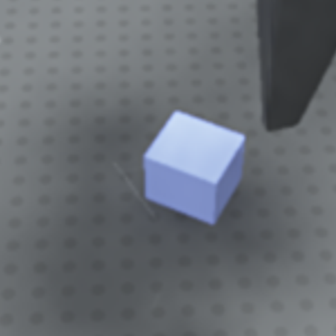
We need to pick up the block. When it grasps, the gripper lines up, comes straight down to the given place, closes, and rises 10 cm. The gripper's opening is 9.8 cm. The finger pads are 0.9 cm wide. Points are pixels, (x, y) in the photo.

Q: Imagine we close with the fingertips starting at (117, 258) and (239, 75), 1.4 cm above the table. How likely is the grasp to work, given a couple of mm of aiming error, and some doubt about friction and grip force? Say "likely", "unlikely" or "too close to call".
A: likely
